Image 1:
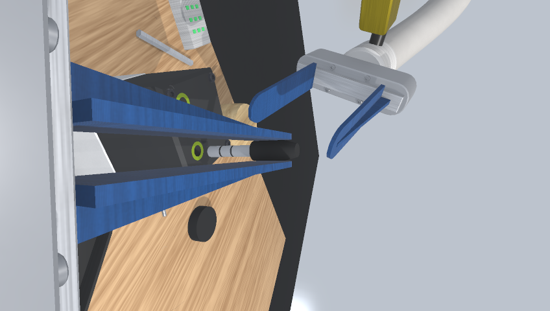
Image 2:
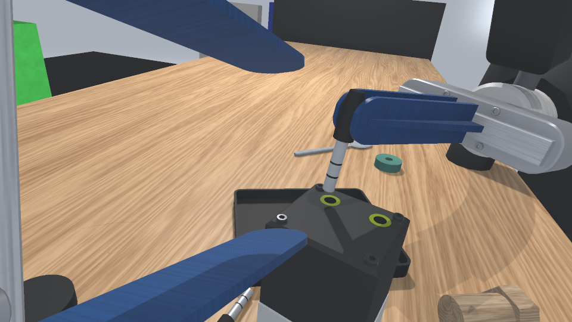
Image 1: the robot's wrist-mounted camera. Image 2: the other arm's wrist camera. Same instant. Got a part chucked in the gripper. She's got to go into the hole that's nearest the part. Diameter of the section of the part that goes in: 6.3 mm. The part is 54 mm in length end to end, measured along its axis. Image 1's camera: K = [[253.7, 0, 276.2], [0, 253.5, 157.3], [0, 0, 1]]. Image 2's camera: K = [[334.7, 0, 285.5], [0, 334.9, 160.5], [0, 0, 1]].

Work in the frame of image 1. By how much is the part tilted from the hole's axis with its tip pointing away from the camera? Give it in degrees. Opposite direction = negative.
7

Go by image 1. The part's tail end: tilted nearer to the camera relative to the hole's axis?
Yes
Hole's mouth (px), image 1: (197, 150)
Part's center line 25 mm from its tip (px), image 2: (340, 147)
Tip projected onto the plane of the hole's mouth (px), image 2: (326, 201)
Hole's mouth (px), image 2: (330, 200)
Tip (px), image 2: (327, 190)
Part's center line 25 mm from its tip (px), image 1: (246, 150)
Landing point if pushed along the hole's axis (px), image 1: (200, 151)
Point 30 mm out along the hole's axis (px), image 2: (338, 150)
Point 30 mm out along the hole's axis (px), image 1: (244, 151)
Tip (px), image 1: (209, 151)

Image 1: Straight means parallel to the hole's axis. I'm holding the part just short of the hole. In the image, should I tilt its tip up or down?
Up
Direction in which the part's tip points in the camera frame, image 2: [-0.20, 0.90, 0.40]

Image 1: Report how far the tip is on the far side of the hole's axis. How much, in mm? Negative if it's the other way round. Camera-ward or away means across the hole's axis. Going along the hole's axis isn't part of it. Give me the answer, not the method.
2.5

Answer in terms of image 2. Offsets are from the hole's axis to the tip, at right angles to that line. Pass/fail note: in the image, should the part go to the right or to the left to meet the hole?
To the right
